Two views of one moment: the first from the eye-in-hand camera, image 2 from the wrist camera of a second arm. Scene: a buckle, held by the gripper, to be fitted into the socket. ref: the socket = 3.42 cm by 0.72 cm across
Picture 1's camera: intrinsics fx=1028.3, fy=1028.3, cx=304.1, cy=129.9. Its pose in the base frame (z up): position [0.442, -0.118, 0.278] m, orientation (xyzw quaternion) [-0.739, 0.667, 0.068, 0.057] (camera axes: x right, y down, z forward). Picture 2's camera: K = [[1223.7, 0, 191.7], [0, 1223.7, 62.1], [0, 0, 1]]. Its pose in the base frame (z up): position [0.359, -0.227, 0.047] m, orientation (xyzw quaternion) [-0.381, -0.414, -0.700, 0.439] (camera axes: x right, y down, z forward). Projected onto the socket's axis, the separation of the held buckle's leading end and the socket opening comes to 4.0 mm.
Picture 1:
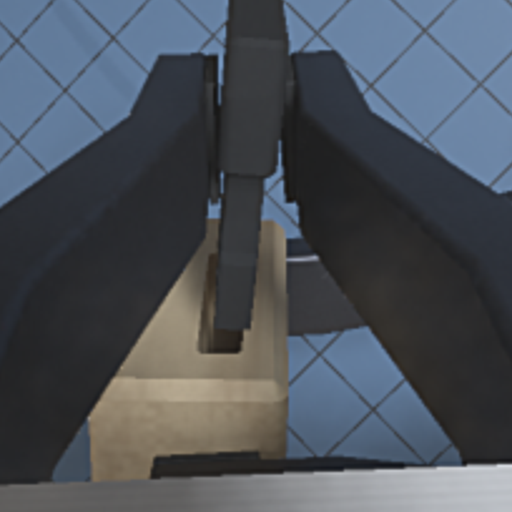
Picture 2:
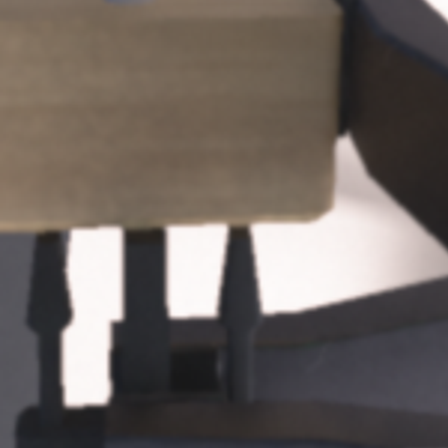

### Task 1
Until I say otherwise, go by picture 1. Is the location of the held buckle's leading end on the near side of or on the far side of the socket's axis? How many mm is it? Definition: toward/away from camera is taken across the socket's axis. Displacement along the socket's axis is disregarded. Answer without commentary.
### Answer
near side, 1.6 mm
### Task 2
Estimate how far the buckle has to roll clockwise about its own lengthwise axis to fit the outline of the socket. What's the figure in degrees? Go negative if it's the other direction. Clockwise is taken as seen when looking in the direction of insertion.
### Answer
+2
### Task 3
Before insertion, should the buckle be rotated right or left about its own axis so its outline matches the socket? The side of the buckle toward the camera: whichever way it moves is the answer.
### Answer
left
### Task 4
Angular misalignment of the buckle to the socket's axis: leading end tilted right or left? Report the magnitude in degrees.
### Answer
left, 4°
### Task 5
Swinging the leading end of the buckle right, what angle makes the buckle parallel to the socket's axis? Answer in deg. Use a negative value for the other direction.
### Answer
+4
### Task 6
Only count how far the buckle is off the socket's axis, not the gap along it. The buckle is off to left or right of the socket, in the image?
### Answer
Right
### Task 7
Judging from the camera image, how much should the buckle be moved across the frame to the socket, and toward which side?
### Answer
1.5 mm toward the left
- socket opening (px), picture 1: (223, 298)
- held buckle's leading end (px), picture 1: (232, 283)
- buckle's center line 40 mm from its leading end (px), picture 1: (252, 57)
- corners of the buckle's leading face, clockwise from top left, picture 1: (217, 242), (249, 244), (250, 330), (213, 328)
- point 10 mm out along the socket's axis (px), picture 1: (224, 247)
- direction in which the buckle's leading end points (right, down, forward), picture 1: [-0.10, 0.93, 0.35]
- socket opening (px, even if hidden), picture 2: (132, 202)
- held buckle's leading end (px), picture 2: (144, 233)
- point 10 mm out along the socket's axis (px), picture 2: (132, 268)
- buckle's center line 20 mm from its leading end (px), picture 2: (145, 368)
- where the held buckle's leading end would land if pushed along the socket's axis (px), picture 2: (144, 206)
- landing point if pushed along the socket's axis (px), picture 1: (232, 303)
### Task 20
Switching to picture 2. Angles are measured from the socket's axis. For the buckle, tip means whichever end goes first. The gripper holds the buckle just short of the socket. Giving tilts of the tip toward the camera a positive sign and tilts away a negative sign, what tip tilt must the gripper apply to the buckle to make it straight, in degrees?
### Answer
+4°
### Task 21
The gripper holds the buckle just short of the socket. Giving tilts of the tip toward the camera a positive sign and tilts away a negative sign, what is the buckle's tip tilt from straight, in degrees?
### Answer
-4°
